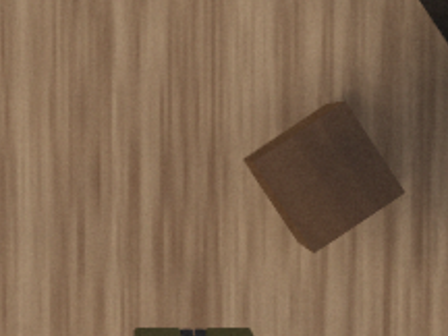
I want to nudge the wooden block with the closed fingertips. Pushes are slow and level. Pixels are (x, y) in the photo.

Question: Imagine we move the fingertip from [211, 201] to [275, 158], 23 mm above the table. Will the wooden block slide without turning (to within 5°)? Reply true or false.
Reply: false
